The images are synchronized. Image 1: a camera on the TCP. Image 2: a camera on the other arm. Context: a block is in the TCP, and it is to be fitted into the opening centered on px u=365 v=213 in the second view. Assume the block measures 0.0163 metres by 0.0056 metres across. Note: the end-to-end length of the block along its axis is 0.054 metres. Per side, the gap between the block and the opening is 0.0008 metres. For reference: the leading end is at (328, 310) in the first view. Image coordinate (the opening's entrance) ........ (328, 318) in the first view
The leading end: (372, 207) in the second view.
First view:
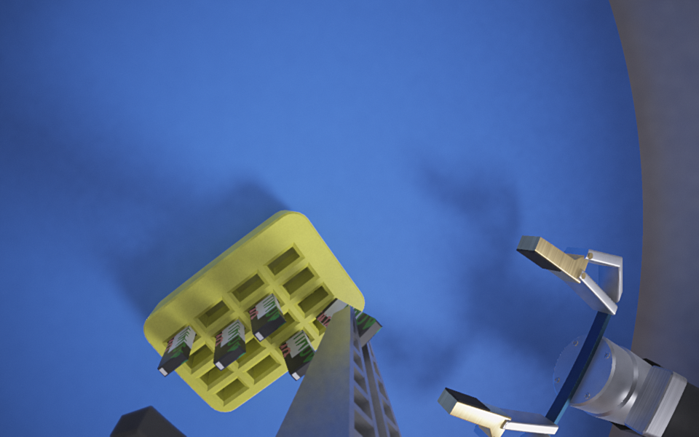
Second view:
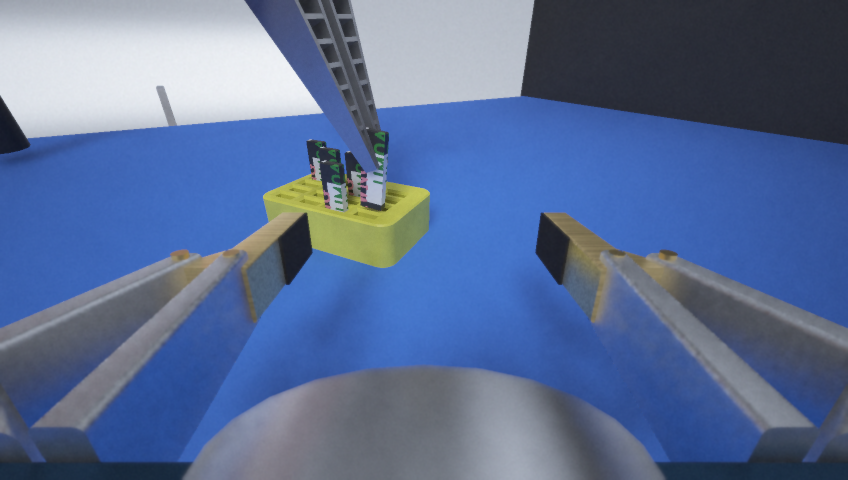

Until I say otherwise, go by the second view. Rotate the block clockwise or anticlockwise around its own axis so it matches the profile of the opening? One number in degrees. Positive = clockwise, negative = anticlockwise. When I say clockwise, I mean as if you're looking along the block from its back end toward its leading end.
5
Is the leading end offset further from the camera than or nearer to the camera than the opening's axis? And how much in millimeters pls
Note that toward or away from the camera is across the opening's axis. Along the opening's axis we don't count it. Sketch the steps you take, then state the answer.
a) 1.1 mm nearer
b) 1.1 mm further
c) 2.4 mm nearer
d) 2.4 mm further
The second view: leading end at (372, 207), opening at (365, 213)
The first view: leading end at (328, 310), opening at (328, 318)
Let g be the gap along the axis, d the offset away from the second view's camera, and s the offset to the right in the second view
s ≈ 5.2 mm
In the second view it looks 3.6 mm out along the axis: 0.91 g + 0.42 d = 3.6
In the first view it looks -3.4 mm out along the axis: 0.4 g - 0.75 d - 0.52 s = -3.4
Solving: g = 2.8 mm, d = 2.4 mm
Final answer: d
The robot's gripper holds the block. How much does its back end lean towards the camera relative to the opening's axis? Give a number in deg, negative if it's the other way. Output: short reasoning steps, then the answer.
If it were straight, the block would be seen about 66° from end-on
It's seen about 64° from end-on
Its back end leans 66 - 64 = 2° nearer to the camera, so its leading end points further from the camera
Final answer: 2
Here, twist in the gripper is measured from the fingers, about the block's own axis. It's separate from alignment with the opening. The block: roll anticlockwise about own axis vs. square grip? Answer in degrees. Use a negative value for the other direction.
5
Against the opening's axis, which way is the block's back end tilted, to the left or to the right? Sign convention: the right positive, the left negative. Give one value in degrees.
5
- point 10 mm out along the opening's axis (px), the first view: (332, 323)
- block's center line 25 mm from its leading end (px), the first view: (343, 320)
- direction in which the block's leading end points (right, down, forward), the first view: [-0.36, 0.03, 0.93]
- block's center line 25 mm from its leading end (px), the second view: (373, 173)
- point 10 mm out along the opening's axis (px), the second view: (364, 200)
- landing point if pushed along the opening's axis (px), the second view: (372, 211)
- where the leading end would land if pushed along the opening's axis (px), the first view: (327, 309)
